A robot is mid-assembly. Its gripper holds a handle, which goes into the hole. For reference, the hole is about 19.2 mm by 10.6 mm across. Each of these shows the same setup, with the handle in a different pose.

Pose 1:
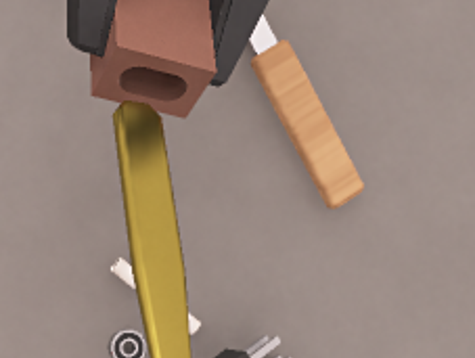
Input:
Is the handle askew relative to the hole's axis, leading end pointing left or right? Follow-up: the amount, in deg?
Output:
4° left
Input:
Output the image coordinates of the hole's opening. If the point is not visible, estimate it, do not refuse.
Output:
[153, 84]
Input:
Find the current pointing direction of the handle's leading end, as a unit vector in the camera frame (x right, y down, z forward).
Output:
[-0.12, -0.91, 0.39]

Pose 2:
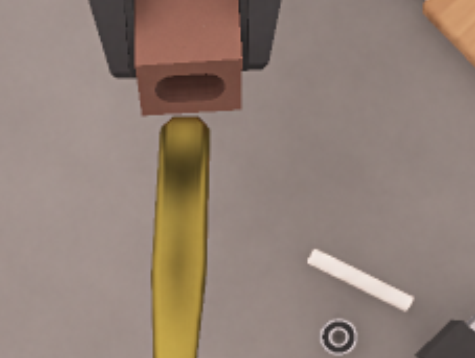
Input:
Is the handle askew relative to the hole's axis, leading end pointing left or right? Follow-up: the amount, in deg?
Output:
3° right
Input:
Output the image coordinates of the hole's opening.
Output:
[190, 88]
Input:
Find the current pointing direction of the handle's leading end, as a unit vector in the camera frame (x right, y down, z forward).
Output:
[0.05, -0.88, 0.46]

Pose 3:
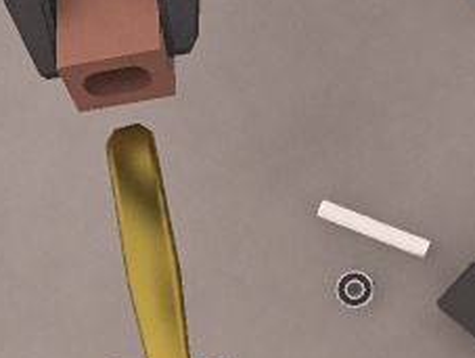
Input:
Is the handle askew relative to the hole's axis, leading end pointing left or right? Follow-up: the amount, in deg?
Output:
6° left
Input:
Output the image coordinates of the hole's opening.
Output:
[117, 82]
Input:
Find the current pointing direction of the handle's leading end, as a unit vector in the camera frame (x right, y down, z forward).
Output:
[-0.15, -0.86, 0.49]

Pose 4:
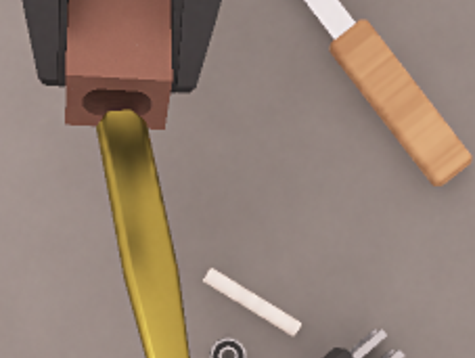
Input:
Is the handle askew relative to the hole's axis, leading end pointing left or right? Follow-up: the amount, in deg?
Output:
9° left
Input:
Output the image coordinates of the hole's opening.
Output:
[117, 103]
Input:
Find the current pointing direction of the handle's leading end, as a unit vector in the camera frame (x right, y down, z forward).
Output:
[-0.17, -0.89, 0.42]

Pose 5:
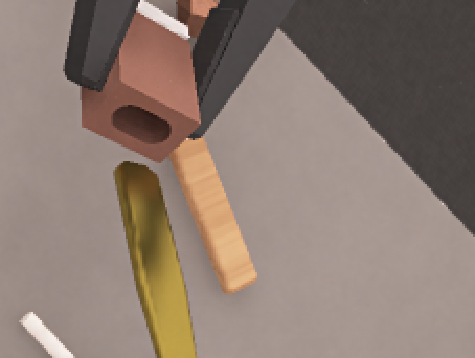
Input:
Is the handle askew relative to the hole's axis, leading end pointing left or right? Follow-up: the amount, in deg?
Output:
5° left
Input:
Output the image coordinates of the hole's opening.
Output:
[141, 125]
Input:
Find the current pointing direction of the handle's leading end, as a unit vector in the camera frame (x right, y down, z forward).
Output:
[-0.15, -0.75, 0.64]

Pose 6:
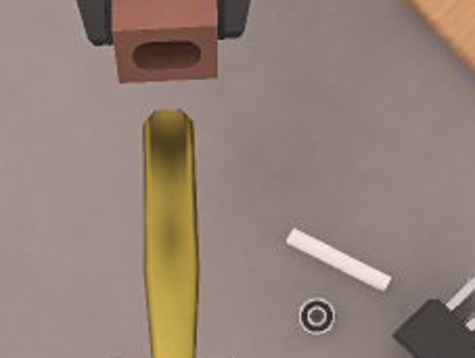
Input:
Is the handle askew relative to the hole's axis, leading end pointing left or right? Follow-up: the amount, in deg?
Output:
0°
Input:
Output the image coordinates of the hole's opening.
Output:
[166, 55]
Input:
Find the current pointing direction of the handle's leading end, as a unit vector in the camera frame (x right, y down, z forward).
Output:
[-0.01, -0.90, 0.44]

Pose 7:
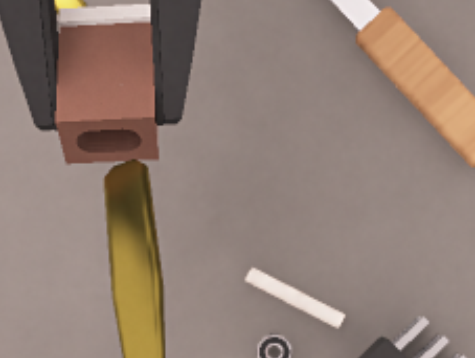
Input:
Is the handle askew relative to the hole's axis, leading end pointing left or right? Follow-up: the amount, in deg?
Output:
3° left
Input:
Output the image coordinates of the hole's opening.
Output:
[108, 141]
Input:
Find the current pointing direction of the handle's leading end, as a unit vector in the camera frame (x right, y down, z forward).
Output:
[-0.09, -0.76, 0.64]

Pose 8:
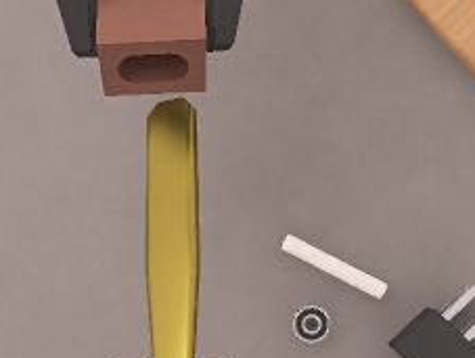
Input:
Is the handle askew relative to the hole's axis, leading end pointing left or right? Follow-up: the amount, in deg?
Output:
0°
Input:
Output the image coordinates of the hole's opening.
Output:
[153, 68]
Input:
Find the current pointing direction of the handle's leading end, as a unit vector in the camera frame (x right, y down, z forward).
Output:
[0.00, -0.92, 0.39]
